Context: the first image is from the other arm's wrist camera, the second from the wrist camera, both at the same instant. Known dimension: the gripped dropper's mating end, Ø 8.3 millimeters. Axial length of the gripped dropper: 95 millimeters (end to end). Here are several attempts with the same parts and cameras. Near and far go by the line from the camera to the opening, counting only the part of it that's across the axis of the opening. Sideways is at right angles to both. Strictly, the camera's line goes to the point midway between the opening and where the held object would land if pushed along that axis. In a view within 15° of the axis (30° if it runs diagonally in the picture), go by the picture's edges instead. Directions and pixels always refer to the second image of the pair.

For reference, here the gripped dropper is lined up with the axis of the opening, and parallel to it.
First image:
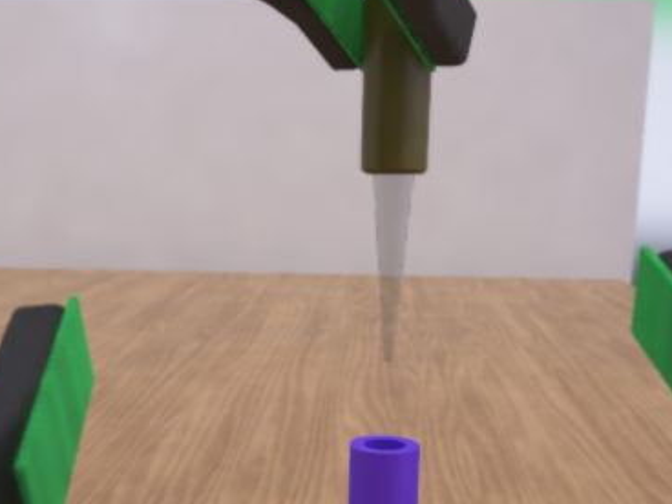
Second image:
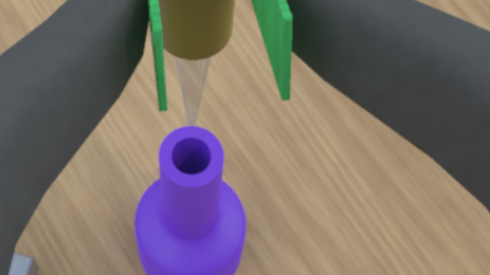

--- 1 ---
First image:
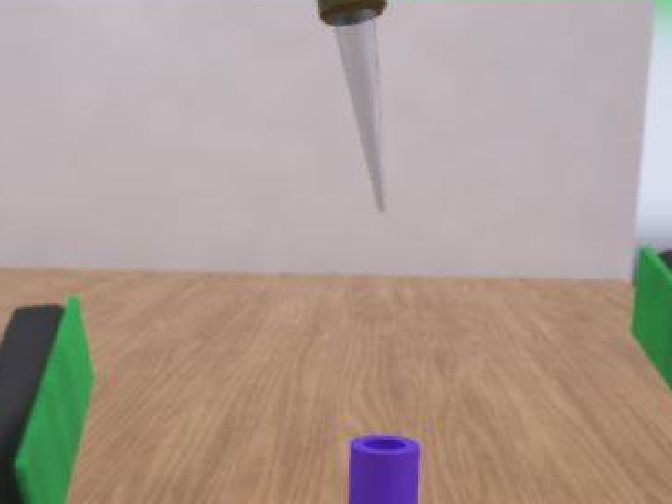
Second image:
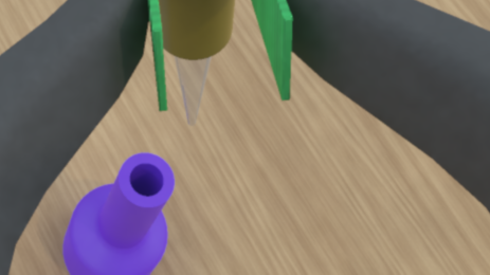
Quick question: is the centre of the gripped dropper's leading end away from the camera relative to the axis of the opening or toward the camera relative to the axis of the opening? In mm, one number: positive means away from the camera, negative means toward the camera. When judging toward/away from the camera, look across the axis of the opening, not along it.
-4

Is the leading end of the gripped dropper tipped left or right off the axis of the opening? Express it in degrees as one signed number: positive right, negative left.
+12
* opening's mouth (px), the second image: (146, 179)
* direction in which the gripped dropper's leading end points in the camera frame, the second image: [0.05, 0.54, 0.84]
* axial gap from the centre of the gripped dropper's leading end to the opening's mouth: 48 mm

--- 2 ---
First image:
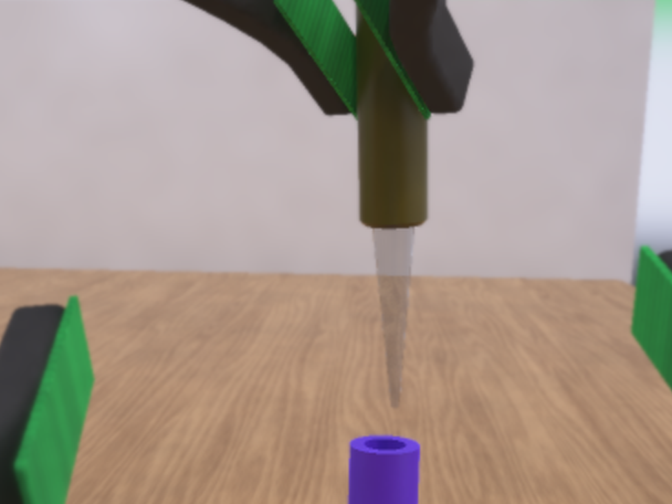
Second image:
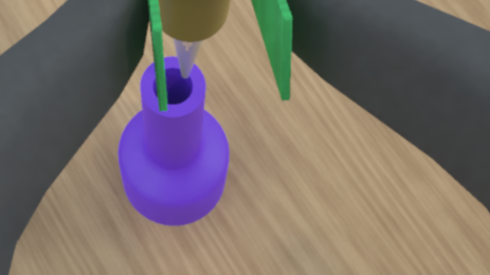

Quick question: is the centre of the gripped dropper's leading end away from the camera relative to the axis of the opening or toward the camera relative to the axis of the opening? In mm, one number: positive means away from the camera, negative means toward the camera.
-1

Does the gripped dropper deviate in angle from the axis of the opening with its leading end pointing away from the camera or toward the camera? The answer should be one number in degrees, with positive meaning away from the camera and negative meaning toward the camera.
+6

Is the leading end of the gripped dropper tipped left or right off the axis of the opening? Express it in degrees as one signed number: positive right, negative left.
-1
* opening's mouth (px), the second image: (172, 86)
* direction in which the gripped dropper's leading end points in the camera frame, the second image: [0.03, 0.39, 0.92]
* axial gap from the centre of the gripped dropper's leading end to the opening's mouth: 9 mm

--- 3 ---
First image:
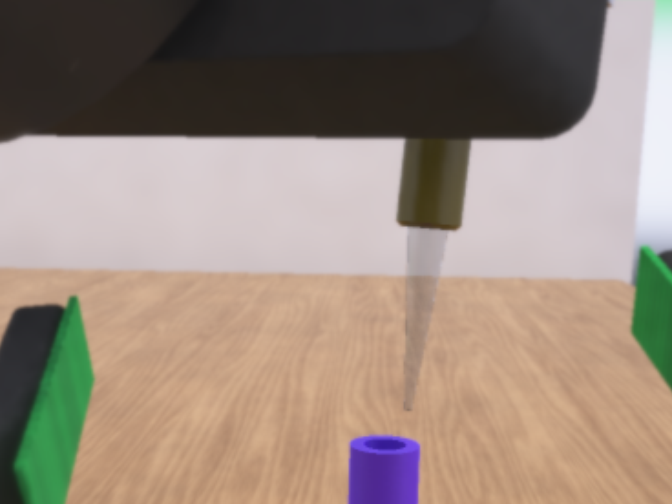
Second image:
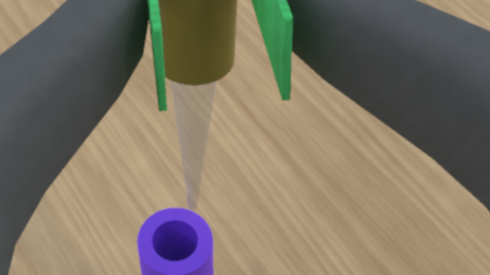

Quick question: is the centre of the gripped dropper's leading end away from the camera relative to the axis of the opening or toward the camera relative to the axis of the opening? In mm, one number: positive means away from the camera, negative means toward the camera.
+3

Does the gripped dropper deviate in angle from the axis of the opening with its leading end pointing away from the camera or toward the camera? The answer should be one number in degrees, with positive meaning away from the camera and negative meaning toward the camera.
-5

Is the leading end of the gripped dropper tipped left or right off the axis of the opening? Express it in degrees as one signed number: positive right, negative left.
-2
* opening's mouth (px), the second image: (174, 240)
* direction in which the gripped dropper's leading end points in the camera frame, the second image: [0.04, 0.78, 0.62]
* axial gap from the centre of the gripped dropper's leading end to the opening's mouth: 8 mm
